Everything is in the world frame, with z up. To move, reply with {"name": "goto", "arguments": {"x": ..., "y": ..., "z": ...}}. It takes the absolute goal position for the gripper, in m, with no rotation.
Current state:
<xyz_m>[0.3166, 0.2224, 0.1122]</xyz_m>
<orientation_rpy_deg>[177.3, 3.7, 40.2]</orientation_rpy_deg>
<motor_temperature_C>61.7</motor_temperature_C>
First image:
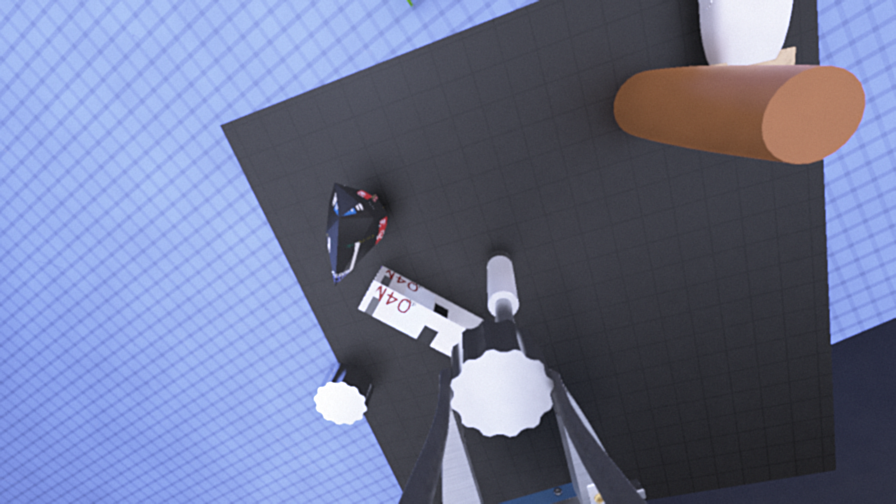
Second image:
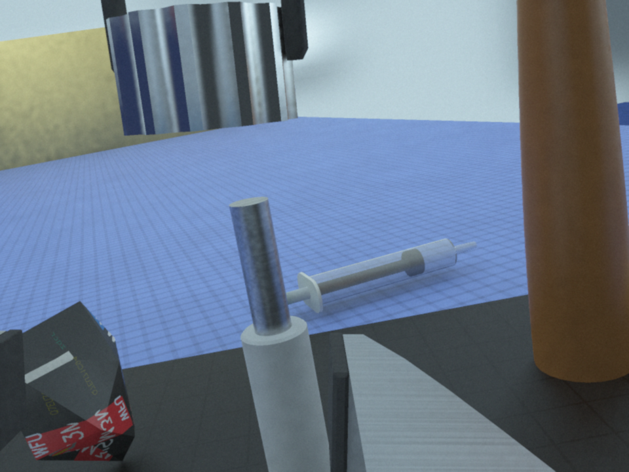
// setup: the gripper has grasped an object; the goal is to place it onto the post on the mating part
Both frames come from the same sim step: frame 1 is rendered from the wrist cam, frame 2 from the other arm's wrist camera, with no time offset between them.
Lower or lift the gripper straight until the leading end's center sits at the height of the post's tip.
{"name": "goto", "arguments": {"x": 0.3166, "y": 0.2224, "z": 0.0958}}
